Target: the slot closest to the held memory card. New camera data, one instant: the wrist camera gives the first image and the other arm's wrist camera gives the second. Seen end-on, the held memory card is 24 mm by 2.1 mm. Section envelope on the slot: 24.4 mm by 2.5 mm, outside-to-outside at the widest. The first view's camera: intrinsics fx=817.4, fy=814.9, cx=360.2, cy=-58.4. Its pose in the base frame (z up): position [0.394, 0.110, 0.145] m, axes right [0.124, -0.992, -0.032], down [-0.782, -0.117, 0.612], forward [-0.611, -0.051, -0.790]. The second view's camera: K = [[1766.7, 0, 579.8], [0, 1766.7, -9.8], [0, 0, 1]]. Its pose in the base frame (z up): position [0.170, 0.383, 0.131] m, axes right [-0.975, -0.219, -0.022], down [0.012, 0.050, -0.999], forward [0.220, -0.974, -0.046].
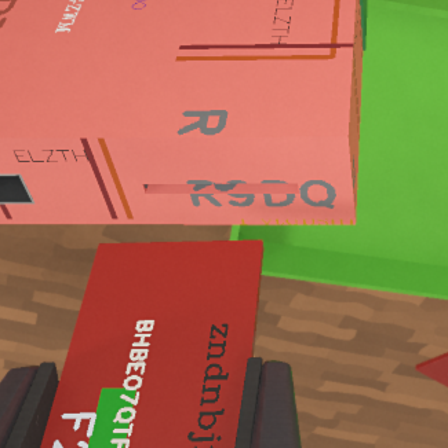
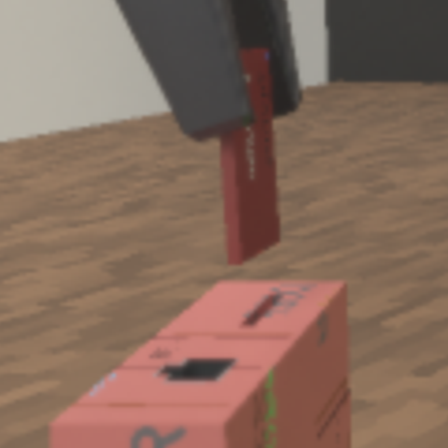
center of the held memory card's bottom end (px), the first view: (182, 245)
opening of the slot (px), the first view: (220, 188)
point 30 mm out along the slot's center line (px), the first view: (181, 388)
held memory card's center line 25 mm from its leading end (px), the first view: (147, 423)
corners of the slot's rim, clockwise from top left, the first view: (142, 183), (297, 183), (299, 193), (145, 193)
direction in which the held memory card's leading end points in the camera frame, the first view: [-0.01, -0.57, 0.82]
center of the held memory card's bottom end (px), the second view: (255, 253)
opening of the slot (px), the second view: (263, 309)
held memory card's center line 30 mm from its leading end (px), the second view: (242, 63)
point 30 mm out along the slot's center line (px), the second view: (257, 122)
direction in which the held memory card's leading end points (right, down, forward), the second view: [0.07, 1.00, 0.00]
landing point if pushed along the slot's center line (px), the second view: (257, 315)
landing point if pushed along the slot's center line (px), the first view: (194, 188)

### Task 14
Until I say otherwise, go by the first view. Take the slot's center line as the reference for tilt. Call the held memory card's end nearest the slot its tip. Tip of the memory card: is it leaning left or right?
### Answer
Left.

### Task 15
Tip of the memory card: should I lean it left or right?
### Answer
Right.

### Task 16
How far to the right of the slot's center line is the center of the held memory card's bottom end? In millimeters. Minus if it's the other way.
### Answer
-4.0

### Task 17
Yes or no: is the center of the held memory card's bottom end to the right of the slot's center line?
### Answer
no

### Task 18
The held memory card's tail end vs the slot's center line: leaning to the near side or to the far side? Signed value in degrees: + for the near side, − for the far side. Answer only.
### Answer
+3

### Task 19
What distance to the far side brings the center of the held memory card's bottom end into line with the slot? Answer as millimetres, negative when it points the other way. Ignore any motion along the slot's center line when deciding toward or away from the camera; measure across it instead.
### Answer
-1.1
